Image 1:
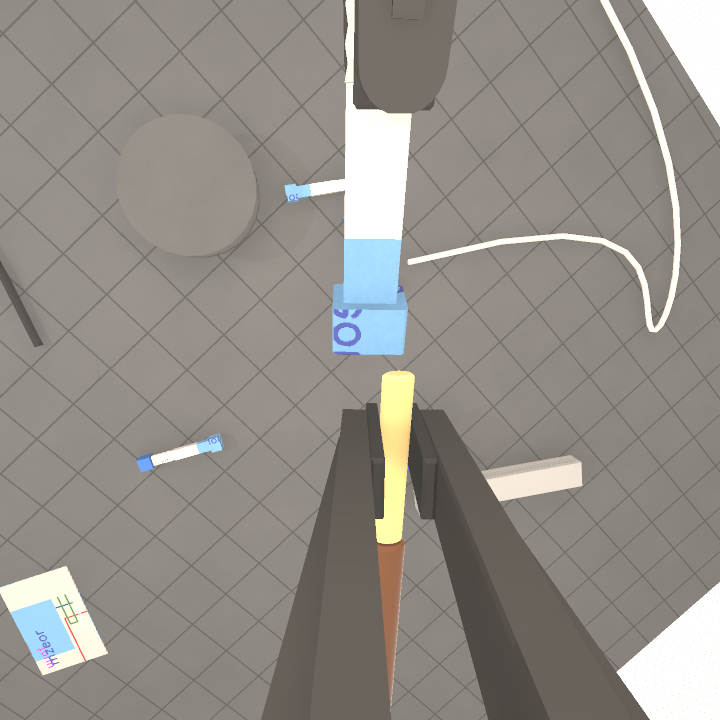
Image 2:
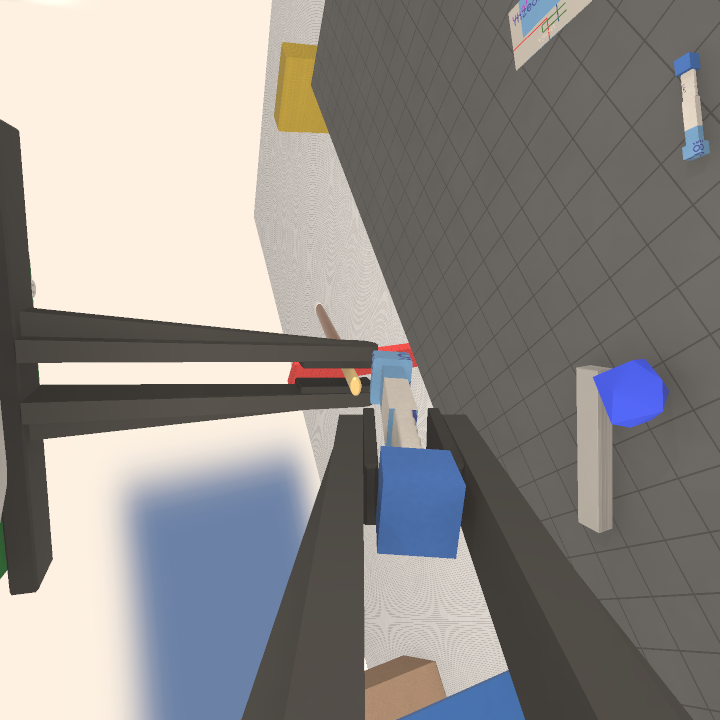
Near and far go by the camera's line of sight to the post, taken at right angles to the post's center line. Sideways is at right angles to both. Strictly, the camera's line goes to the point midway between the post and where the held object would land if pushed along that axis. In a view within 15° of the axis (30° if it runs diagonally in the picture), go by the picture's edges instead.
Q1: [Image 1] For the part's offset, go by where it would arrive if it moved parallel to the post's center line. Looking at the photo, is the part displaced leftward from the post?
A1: Yes
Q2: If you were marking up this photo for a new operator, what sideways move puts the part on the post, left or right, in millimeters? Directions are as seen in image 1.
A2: Right, 5.2 mm
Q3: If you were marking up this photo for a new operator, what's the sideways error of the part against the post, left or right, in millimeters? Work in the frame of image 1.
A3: Left, 5.2 mm
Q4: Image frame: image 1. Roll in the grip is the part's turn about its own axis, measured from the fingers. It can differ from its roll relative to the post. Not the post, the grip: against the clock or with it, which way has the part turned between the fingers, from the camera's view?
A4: with
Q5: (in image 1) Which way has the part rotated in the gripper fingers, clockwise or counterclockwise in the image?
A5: Clockwise
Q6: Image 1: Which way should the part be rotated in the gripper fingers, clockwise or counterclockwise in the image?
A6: Counterclockwise
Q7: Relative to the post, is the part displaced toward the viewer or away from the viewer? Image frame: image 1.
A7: Away from the viewer
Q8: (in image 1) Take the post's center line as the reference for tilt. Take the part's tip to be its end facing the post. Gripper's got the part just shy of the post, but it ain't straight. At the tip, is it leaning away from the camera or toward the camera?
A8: Away
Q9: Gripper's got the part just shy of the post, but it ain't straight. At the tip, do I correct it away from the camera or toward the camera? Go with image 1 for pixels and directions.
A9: Toward
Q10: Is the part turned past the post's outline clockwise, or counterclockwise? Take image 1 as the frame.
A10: clockwise
